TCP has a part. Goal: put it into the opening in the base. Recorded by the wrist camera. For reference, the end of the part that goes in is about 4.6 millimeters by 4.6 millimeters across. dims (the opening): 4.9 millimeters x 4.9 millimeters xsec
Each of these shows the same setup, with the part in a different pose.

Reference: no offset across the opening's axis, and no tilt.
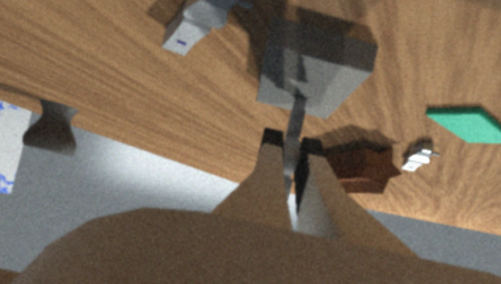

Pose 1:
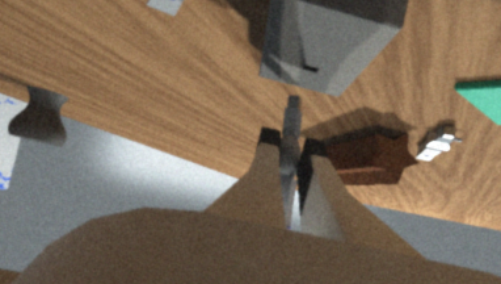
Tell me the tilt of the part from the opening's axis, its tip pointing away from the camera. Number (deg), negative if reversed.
0
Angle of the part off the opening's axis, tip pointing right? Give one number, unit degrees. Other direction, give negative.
-6
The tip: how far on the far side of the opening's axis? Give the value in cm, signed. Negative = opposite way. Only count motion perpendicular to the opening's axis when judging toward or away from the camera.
2.63
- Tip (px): (295, 96)
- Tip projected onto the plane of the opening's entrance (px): (297, 87)
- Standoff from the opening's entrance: 0.40 cm

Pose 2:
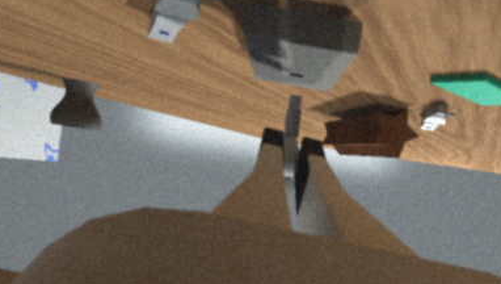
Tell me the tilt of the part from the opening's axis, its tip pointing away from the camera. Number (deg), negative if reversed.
0
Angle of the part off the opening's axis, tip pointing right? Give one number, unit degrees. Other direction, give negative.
-1
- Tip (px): (295, 95)
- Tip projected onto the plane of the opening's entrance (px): (298, 76)
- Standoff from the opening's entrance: 0.76 cm

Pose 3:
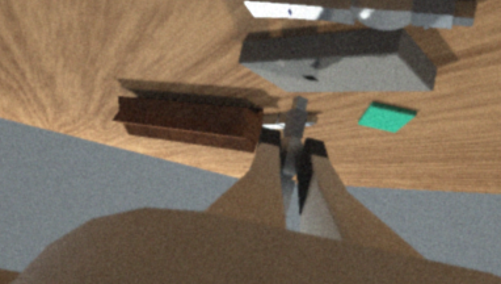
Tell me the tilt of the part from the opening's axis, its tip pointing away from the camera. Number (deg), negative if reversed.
0
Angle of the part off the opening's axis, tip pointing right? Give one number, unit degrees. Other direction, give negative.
0
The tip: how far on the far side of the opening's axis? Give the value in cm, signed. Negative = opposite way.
-0.22
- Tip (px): (300, 98)
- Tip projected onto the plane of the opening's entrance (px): (305, 75)
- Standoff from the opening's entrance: 0.97 cm

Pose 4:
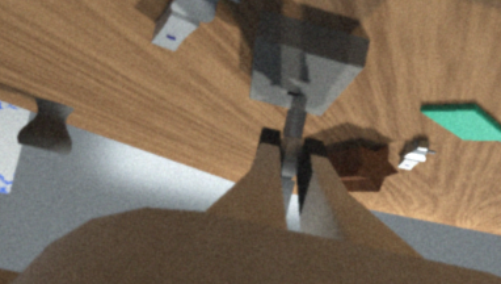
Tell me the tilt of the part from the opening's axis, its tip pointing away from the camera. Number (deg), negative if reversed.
-5
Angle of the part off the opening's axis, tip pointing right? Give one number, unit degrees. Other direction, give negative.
-1
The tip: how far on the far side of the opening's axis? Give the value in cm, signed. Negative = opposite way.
0.02
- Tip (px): (300, 96)
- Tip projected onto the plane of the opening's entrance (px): (300, 95)
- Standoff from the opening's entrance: 0.04 cm

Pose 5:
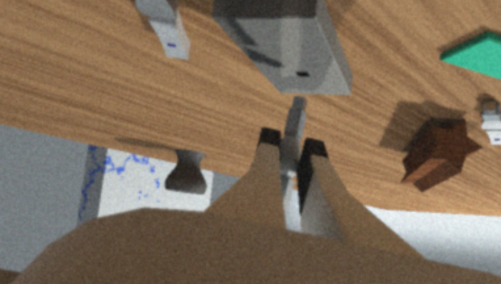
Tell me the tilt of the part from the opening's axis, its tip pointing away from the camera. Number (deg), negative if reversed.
-1
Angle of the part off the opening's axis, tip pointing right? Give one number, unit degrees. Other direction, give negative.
6
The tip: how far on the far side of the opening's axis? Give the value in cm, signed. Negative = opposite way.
0.15
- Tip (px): (301, 98)
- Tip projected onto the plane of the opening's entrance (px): (303, 75)
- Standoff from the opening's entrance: 0.95 cm
